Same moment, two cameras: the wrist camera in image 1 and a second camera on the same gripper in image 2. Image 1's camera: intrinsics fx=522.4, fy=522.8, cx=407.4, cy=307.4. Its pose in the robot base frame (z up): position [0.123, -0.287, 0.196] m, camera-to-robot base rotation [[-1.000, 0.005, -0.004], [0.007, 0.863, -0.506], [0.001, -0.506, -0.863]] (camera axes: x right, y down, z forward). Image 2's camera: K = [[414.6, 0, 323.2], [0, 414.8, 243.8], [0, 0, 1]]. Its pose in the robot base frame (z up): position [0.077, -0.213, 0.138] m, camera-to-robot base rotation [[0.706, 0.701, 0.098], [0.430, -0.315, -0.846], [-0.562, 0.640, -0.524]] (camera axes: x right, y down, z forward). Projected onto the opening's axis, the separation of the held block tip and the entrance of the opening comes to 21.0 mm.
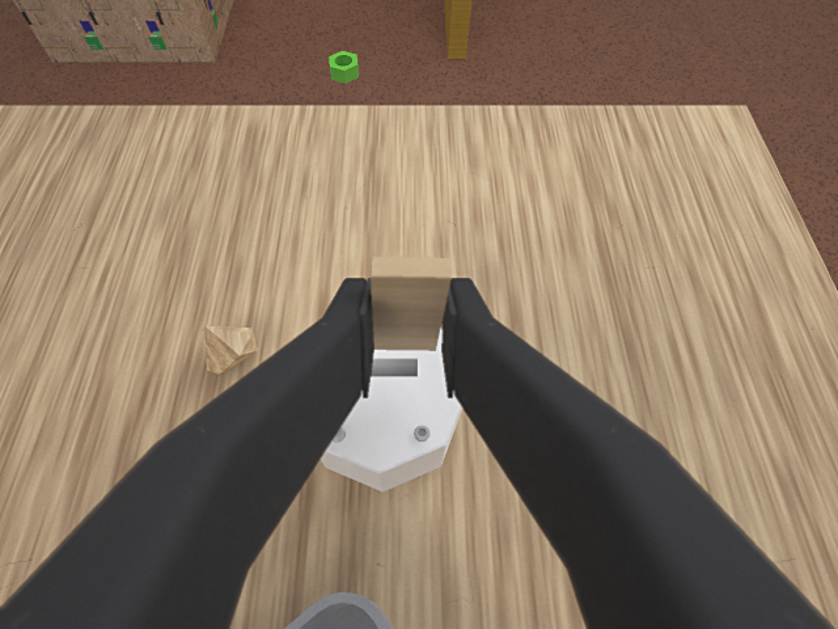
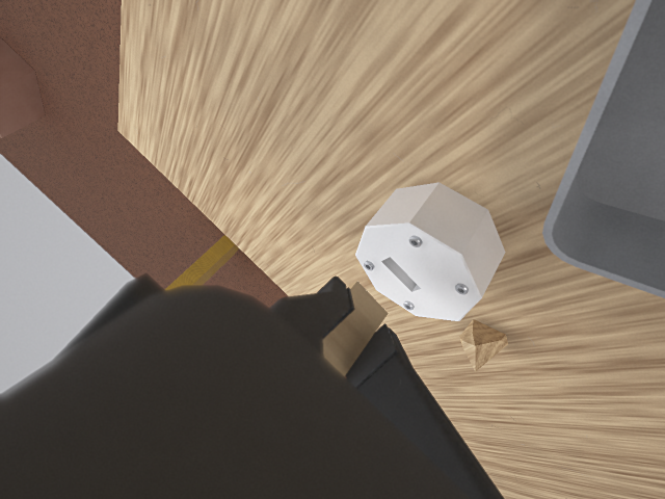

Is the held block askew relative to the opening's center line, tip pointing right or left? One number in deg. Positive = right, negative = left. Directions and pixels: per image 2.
1

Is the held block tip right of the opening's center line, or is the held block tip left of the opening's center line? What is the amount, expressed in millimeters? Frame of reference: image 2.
Left, 5 mm

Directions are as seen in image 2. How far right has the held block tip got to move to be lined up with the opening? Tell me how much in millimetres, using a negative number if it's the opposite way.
5

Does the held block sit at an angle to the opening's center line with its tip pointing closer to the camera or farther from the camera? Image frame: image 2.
Farther

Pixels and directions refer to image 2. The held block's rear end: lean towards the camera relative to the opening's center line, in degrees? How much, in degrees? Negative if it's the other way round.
3

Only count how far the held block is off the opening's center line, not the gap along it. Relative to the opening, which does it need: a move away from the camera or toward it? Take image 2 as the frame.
away

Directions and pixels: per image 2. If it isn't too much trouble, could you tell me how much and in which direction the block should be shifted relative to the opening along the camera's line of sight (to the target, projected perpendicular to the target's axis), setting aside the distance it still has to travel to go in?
3 mm away from the camera
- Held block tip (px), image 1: (405, 342)
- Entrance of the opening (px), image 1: (388, 367)
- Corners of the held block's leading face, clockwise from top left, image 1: (374, 333), (435, 334), (435, 351), (374, 350)
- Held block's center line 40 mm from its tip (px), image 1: (410, 274)
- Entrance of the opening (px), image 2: (401, 274)
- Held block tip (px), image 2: (369, 298)
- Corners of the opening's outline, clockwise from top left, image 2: (381, 261), (389, 256), (421, 288), (411, 292)
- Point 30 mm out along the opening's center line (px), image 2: (367, 323)
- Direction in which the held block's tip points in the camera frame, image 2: [0.57, -0.60, 0.56]
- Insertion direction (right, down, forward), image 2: [0.56, -0.64, 0.52]
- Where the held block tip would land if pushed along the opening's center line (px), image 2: (392, 265)
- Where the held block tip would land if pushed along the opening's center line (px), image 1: (405, 369)
